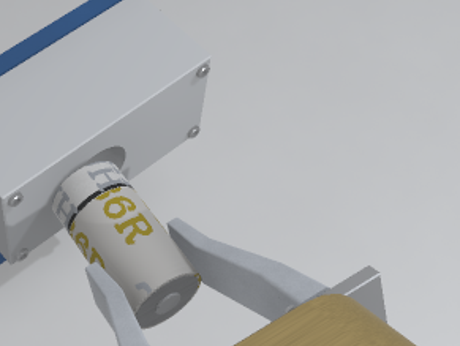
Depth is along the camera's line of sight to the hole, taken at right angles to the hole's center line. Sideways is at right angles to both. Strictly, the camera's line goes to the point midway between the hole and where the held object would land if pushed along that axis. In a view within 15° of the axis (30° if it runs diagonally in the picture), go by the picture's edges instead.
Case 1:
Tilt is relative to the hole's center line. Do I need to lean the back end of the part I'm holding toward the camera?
No.
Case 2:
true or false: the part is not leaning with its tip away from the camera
false
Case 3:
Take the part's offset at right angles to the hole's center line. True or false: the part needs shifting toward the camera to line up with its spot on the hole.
False
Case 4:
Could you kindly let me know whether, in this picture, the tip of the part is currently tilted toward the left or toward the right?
The tip is tilted toward the right.
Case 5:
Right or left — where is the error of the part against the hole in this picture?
Left
